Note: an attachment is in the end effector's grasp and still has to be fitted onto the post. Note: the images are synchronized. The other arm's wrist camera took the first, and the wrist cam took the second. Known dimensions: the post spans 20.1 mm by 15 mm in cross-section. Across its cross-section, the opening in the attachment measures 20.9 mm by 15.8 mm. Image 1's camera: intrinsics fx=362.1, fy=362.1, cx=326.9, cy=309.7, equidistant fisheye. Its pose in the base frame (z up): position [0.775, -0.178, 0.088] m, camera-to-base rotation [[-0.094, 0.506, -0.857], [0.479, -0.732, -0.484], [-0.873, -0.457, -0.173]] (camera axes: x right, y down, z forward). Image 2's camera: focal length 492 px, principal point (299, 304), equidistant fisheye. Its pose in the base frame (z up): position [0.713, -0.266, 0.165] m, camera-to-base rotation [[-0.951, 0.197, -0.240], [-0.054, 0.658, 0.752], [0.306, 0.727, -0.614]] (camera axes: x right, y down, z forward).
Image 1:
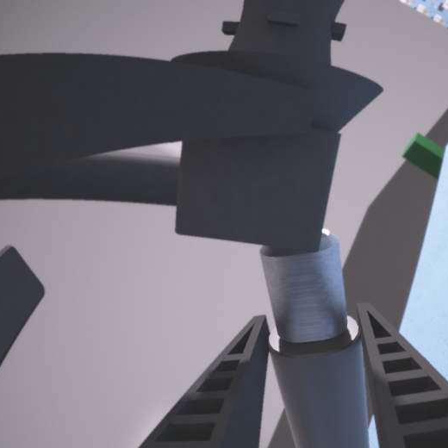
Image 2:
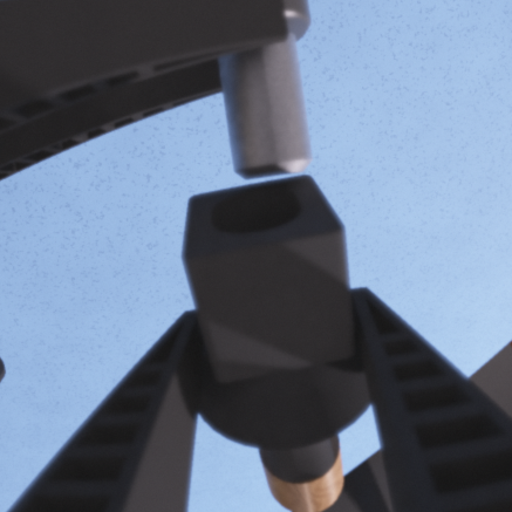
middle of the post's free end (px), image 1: (297, 236)
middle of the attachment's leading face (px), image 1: (252, 227)
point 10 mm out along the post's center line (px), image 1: (291, 198)
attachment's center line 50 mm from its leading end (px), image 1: (288, 16)
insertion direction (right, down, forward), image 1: [0.12, 0.86, 0.49]
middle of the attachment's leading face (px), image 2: (255, 208)
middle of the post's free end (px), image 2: (273, 175)
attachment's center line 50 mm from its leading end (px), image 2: (292, 412)
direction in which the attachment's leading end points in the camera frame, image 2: [-0.12, -0.84, -0.54]
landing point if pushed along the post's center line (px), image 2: (251, 178)
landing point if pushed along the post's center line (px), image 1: (256, 249)
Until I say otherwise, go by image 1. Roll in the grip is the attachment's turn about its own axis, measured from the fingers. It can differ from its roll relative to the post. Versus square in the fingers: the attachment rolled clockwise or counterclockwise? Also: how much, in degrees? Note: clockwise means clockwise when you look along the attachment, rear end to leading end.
clockwise, 7 degrees
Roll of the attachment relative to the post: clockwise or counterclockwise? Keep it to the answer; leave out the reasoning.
counterclockwise
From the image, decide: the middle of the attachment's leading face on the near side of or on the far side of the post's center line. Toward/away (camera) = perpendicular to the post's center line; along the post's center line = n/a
near side
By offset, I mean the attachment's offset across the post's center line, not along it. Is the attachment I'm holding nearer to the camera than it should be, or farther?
It's nearer than it should be.
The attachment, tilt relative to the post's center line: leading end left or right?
left
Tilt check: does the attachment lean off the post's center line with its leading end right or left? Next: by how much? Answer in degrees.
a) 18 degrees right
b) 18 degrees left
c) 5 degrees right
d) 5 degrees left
b
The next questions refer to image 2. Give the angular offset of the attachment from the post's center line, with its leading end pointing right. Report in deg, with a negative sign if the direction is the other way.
-1
